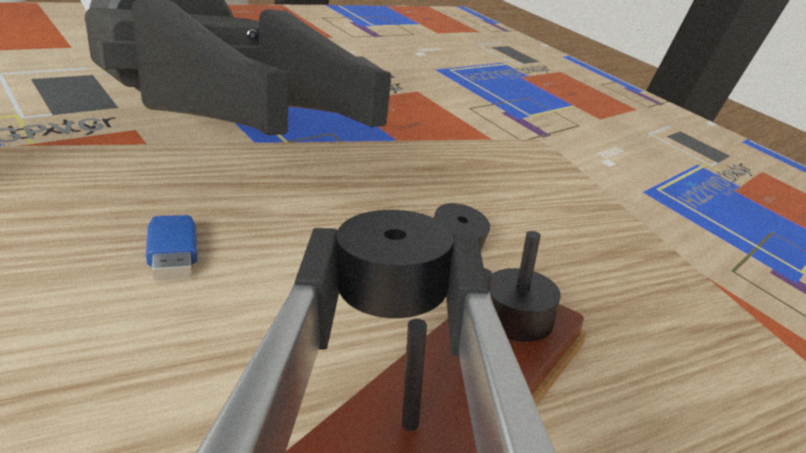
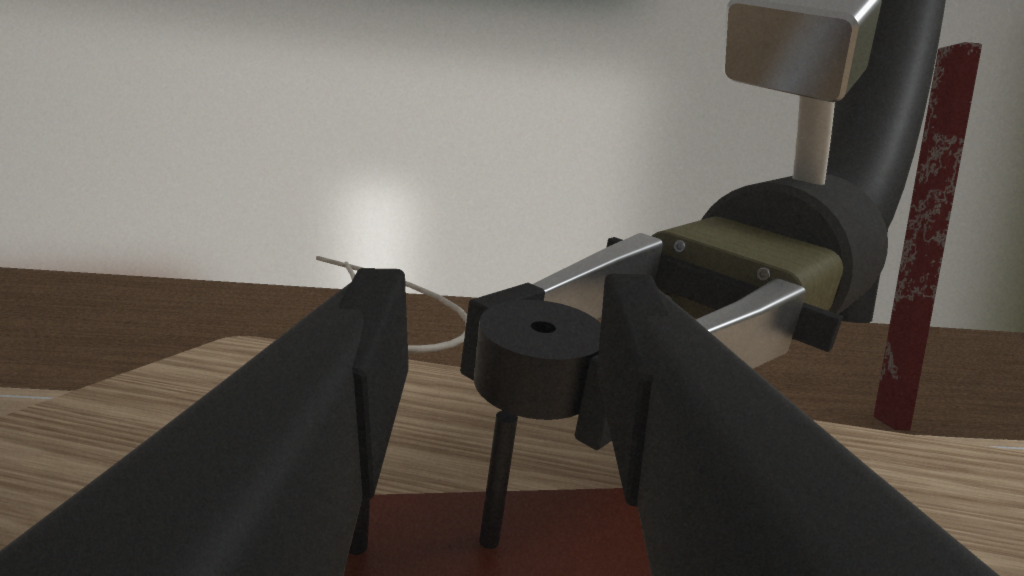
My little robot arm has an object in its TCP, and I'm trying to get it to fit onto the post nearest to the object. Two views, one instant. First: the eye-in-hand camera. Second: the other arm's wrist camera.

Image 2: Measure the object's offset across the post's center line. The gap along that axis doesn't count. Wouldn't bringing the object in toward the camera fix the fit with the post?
No
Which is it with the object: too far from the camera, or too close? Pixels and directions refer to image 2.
Too close to the camera, 5.1 mm.
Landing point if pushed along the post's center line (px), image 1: [391, 322]
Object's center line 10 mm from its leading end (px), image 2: [539, 351]
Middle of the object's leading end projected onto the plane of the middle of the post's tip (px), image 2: [528, 430]
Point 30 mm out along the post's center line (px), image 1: [423, 242]
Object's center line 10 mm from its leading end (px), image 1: [394, 256]
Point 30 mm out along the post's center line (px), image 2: [520, 321]
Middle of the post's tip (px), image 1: [417, 324]
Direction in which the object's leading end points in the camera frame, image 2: [-0.10, 0.92, 0.39]
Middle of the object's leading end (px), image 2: [535, 384]
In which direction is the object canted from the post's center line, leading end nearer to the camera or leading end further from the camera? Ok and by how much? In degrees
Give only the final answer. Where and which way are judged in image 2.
1 degree further
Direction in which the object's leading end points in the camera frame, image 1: [-0.05, 0.89, 0.46]
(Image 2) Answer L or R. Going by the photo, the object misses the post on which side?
R
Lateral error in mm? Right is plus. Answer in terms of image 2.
6.5 mm
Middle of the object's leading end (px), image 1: [392, 284]
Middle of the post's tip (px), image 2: [506, 416]
